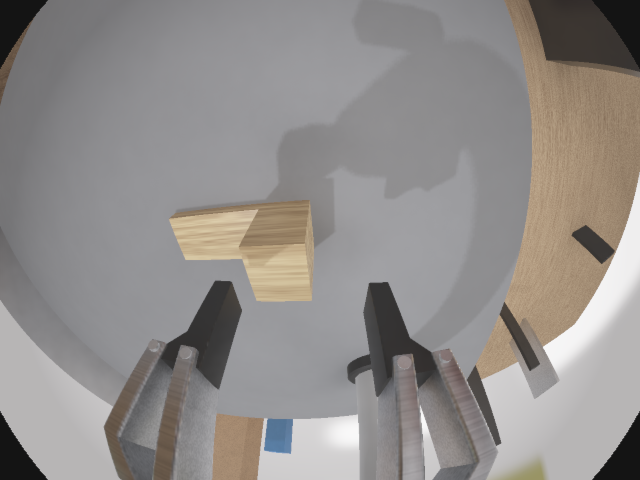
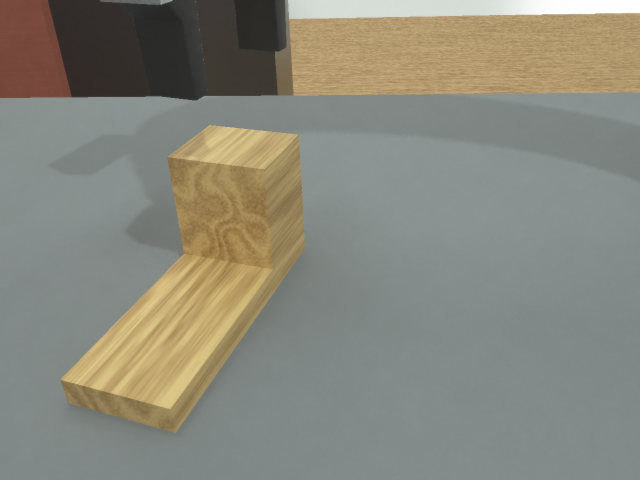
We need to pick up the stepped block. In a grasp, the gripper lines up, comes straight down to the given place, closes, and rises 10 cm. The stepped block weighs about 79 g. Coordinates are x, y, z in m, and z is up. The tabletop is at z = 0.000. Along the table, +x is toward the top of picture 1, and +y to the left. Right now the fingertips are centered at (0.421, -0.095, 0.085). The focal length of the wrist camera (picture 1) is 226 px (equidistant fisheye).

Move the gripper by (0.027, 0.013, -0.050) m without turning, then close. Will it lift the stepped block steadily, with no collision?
No
